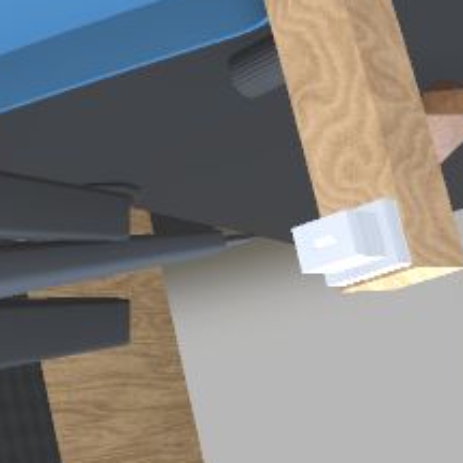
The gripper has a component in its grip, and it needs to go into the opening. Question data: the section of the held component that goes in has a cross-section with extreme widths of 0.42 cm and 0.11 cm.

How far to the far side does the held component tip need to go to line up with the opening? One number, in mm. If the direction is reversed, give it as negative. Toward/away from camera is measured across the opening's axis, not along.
-5.9

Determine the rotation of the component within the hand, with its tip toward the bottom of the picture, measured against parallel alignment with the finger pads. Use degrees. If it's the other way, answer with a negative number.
-6

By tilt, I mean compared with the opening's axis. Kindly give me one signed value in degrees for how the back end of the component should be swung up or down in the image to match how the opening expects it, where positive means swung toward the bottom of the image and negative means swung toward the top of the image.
-6°

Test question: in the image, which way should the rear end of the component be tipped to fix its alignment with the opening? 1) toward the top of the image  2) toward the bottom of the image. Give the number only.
1

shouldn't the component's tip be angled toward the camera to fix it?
yes

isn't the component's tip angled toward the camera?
no
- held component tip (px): (247, 238)
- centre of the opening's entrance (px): (323, 241)
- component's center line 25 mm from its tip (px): (152, 251)
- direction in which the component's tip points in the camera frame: [0.59, -0.10, 0.80]
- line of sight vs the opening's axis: 30 degrees
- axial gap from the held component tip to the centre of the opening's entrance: 14.4 mm
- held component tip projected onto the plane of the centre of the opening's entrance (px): (294, 239)
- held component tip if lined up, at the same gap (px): (278, 240)
